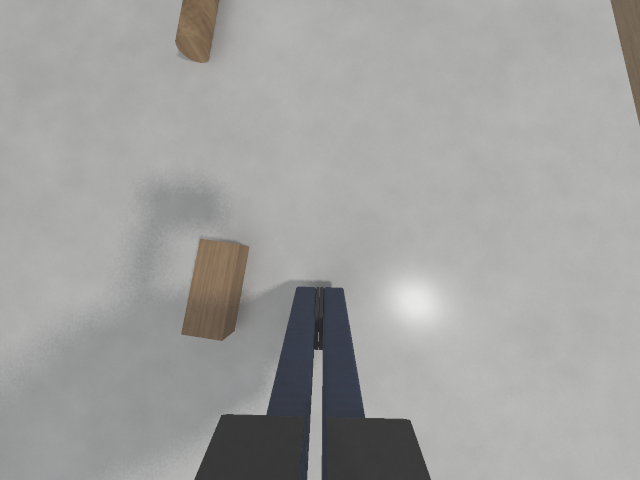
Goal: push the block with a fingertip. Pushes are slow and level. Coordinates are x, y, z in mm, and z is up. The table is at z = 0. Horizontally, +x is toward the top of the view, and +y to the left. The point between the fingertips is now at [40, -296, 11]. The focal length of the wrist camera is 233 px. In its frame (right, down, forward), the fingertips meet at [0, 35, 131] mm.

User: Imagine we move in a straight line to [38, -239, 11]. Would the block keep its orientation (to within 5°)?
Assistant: No.
